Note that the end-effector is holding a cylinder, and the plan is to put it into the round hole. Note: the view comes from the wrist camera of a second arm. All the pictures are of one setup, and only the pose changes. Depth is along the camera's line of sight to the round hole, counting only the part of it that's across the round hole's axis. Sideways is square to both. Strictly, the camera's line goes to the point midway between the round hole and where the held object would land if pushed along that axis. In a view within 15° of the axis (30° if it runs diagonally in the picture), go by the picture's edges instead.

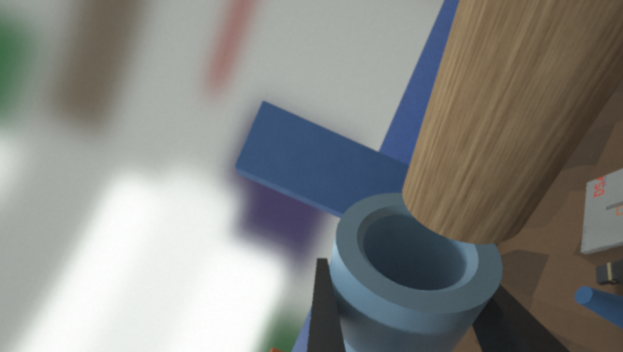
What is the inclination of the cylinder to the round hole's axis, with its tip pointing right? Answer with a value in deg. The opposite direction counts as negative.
+0.3

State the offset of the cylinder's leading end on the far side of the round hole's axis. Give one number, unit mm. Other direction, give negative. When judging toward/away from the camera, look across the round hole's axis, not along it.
-1.2

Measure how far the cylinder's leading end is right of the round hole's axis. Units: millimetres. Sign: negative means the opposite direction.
+5.8
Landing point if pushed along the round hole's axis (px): (436, 255)
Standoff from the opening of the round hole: 19.3 mm

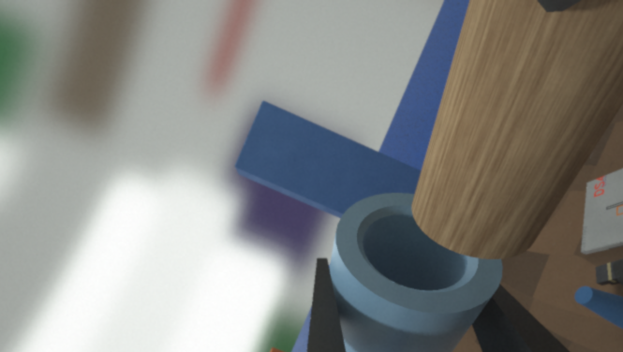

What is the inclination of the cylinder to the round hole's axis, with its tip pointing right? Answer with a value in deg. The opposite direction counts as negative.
+2.5

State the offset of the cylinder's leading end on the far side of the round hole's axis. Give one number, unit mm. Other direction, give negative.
-1.4

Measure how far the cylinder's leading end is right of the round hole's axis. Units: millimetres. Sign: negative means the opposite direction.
+9.0
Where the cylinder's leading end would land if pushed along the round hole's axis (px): (448, 261)
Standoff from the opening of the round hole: 16.5 mm

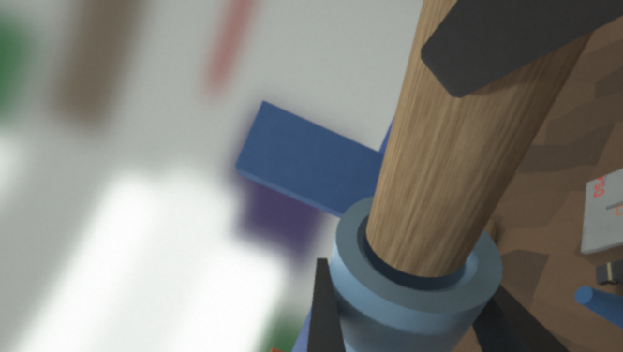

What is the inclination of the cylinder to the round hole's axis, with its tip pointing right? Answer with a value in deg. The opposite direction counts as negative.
+0.2

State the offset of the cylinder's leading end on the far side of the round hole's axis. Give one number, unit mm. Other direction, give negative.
+0.1

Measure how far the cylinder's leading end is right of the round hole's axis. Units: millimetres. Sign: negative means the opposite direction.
-0.5
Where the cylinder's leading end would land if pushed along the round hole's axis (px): (414, 243)
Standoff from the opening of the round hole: 2.1 mm

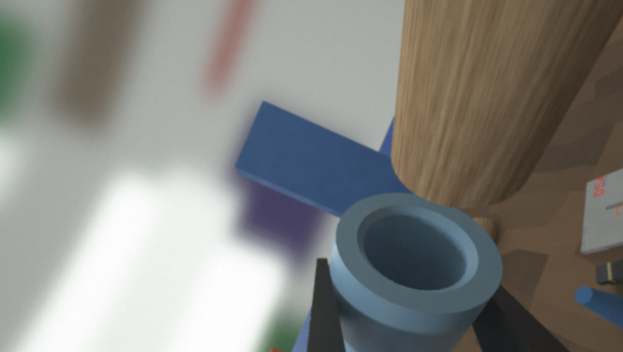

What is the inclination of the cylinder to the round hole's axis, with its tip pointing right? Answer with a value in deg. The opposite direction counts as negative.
+3.8

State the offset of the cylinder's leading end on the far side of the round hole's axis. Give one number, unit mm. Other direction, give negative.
-4.2

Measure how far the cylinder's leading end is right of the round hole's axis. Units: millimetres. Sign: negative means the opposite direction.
+1.2
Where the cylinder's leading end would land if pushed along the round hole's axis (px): (416, 255)
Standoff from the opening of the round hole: 31.9 mm

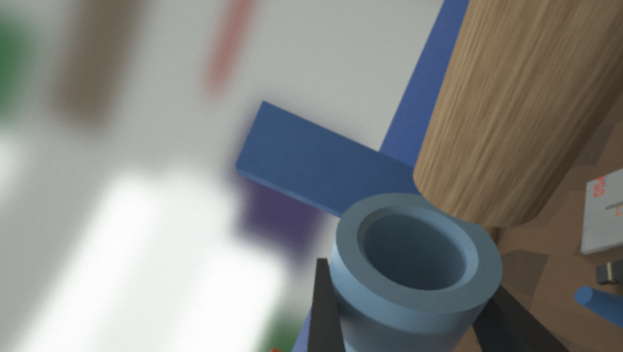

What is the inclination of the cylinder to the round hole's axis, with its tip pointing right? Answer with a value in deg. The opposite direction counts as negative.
0.0

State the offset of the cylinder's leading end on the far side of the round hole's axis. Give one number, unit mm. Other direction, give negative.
-0.8

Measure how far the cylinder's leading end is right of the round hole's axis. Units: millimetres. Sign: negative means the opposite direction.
+6.9
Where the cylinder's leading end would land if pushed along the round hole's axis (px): (440, 256)
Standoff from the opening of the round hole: 24.2 mm

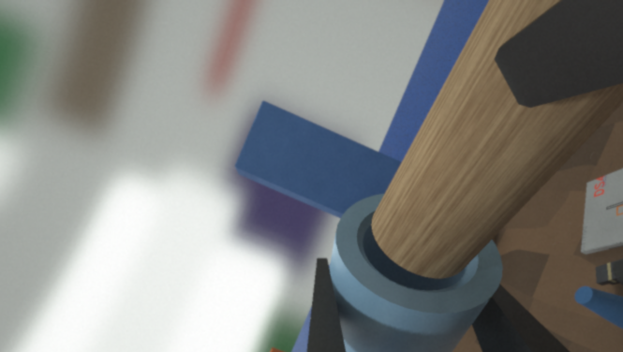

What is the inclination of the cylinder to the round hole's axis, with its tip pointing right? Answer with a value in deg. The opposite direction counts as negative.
-9.9

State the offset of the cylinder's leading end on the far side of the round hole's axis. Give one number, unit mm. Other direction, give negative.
+0.1

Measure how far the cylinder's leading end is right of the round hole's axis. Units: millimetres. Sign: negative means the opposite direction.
+0.2
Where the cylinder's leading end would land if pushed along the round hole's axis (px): (416, 244)
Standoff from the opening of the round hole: 3.1 mm

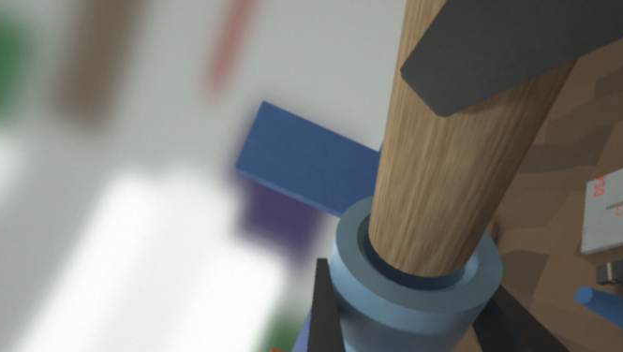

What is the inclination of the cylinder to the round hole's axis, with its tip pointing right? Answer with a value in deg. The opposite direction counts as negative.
+2.0

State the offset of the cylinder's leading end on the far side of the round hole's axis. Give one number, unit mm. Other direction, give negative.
0.0

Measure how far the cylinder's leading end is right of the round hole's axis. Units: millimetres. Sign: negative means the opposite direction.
0.0
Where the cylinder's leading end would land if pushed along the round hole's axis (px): (415, 244)
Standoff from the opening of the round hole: 3.9 mm
